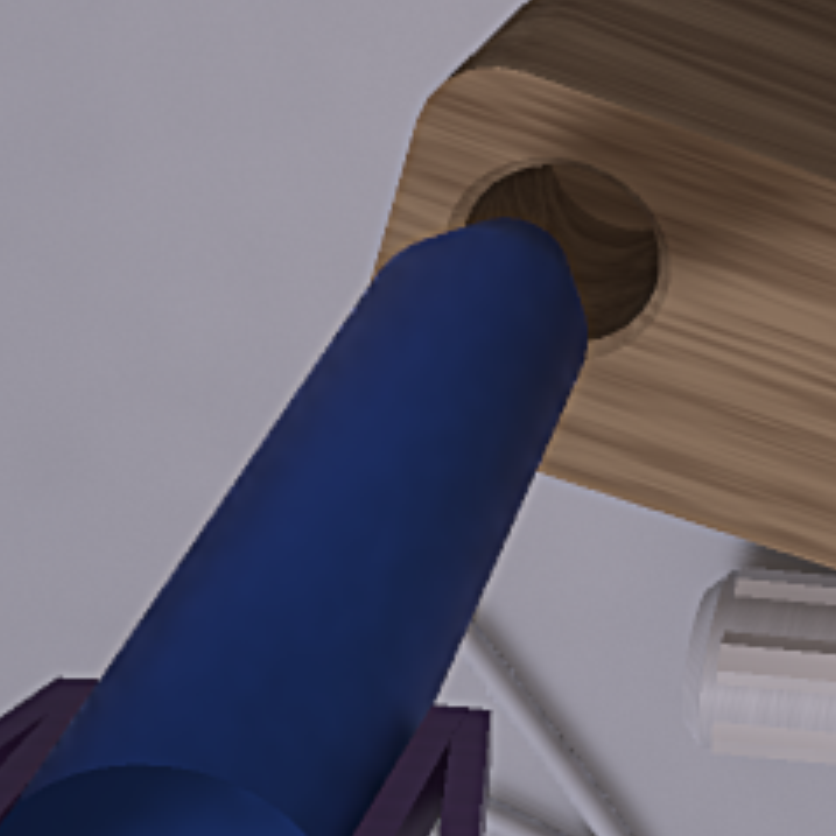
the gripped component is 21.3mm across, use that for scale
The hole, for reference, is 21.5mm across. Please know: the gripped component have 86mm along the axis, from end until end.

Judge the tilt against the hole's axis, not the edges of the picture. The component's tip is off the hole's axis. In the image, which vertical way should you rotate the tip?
Down
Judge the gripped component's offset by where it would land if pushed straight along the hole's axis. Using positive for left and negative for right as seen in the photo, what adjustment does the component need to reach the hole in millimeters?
-1.0 mm
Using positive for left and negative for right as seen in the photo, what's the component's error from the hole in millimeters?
+1.0 mm
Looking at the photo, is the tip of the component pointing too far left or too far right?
It's pointing too far left.
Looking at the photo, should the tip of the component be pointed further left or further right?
It should be pointed further right.
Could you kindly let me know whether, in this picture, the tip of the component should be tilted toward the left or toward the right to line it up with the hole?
The tip should be tilted toward the right.
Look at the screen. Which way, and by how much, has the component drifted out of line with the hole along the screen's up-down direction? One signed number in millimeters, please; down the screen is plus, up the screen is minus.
-4.3 mm
